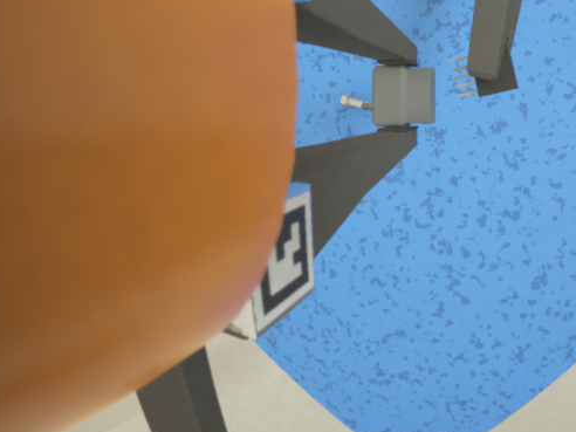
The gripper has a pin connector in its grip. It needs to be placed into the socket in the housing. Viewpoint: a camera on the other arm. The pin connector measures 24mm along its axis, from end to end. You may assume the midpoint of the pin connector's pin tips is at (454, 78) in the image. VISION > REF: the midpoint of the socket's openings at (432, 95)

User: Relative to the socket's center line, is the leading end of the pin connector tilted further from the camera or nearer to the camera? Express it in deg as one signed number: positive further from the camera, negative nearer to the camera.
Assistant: -2

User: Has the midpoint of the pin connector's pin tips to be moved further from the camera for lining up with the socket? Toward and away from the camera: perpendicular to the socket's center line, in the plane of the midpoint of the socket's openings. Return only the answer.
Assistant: No

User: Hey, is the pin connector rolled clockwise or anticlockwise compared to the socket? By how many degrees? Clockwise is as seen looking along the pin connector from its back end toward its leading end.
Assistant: 2 degrees clockwise

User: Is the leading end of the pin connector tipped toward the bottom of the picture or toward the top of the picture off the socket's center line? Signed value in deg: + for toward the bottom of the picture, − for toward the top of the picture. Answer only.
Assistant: 13

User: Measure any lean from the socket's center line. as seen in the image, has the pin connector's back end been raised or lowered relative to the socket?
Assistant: it's been raised.

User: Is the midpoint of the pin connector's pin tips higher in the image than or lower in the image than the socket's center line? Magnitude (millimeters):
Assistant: 6.5 mm higher

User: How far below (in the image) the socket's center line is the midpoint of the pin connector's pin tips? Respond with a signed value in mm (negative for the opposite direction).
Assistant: -6.5

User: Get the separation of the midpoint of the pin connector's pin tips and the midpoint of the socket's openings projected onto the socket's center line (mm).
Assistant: 5.2

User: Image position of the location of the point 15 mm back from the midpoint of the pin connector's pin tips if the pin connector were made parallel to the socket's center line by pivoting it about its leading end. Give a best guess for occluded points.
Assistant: (492, 78)

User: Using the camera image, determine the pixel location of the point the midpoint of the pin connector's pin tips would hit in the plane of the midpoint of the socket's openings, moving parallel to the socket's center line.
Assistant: (442, 78)
